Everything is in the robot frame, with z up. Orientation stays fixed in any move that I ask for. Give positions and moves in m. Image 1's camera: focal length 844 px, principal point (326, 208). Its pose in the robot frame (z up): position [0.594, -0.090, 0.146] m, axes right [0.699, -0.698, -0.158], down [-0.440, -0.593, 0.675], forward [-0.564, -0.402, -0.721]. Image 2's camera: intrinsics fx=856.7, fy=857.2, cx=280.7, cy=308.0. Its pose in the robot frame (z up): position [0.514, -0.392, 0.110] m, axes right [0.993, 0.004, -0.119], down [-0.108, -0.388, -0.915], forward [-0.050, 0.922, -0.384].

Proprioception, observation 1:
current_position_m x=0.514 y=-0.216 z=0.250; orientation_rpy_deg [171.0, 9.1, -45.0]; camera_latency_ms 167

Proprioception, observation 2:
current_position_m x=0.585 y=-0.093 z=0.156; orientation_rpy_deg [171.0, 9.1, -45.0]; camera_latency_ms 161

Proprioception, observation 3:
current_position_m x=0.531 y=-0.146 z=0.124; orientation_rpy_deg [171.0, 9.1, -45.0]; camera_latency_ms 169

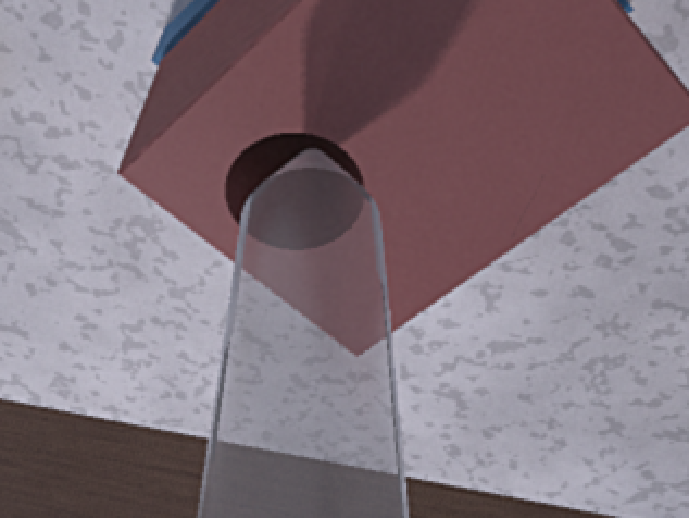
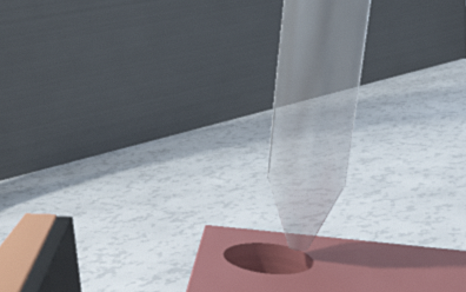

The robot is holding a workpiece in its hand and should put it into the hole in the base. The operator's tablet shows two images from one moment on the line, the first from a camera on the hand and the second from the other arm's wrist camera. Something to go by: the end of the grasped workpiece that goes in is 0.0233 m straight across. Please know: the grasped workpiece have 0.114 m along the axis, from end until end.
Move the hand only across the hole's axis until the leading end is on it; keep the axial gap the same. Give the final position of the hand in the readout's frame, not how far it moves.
x=0.523 y=-0.150 z=0.126
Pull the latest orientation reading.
[171.0, 9.1, -45.0]
